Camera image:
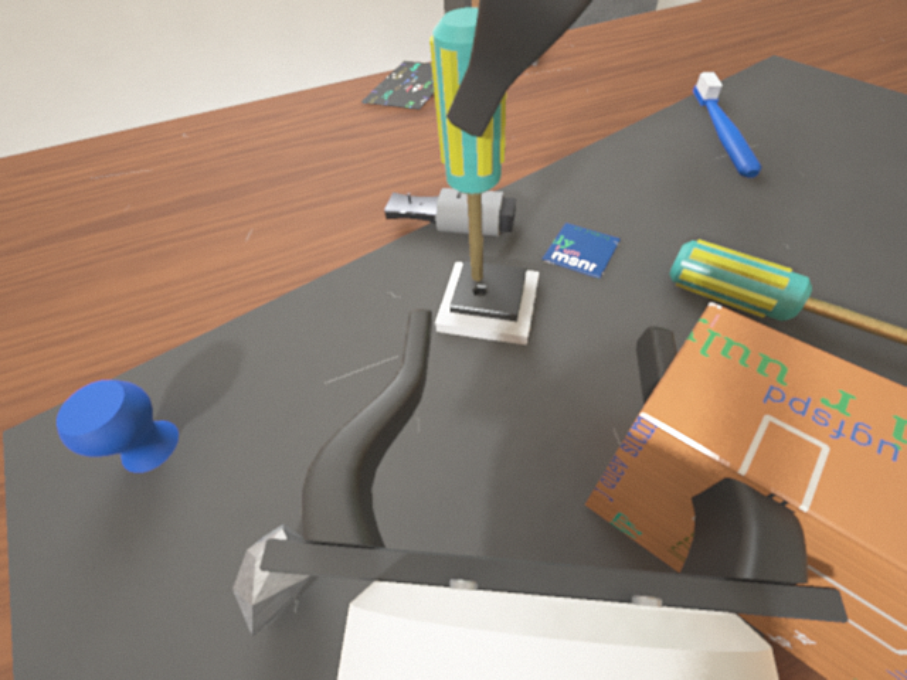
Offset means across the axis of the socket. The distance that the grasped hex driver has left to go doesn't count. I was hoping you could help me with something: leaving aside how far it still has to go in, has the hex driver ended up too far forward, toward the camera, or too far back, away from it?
back

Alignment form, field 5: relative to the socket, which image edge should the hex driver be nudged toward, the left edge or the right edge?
Right edge

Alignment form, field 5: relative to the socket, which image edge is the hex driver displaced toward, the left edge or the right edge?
Left edge
